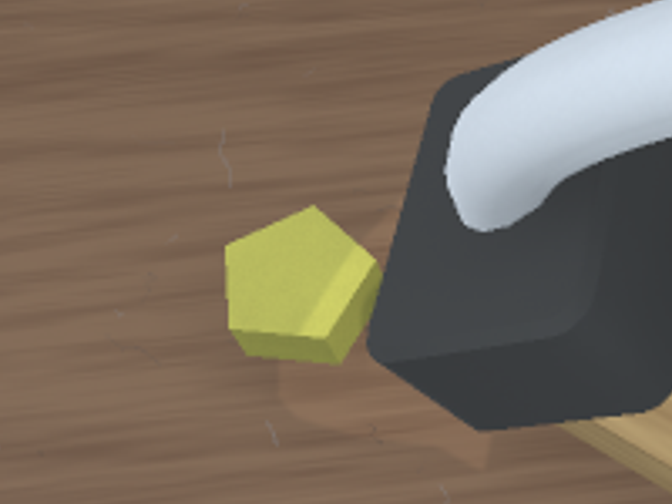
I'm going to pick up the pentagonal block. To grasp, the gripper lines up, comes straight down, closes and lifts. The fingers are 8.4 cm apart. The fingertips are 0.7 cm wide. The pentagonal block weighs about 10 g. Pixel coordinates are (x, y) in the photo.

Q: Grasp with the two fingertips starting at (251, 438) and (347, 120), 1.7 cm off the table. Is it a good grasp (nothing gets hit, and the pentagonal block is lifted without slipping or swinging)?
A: No.
